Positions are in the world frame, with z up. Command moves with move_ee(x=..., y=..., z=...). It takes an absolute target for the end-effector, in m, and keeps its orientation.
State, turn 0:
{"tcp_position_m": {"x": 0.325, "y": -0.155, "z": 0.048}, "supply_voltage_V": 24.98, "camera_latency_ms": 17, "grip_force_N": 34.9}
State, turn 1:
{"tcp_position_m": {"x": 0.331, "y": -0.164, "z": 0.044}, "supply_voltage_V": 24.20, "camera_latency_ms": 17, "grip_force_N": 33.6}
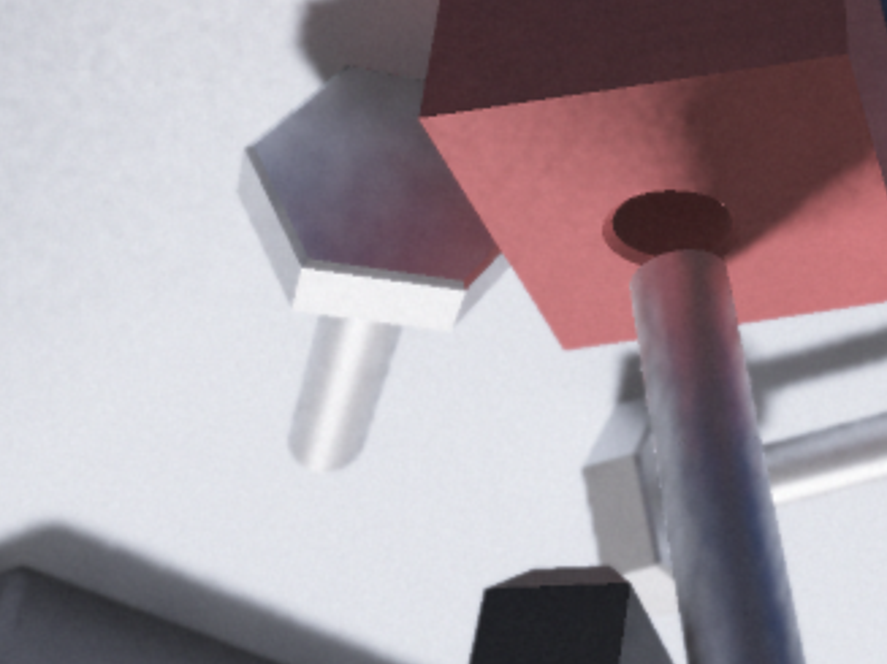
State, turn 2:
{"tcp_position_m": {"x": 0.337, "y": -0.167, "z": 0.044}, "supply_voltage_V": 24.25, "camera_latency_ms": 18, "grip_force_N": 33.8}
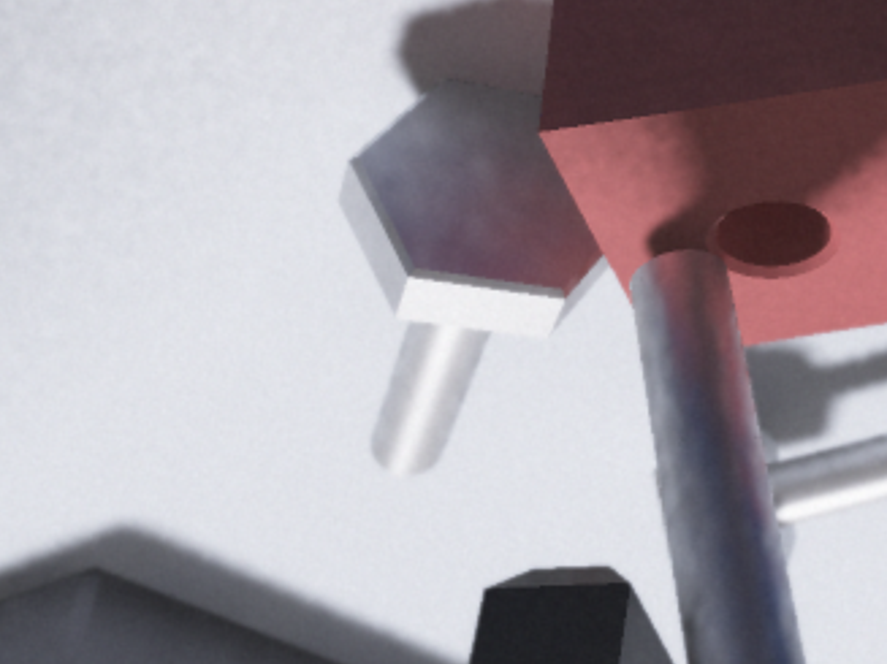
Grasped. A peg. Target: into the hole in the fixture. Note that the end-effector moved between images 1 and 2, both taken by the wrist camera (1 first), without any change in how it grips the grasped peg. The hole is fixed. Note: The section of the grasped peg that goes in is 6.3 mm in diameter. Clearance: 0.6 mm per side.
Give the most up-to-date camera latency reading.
18 ms

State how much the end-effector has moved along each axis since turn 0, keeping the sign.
{"x": 0.012, "y": -0.012, "z": -0.004}
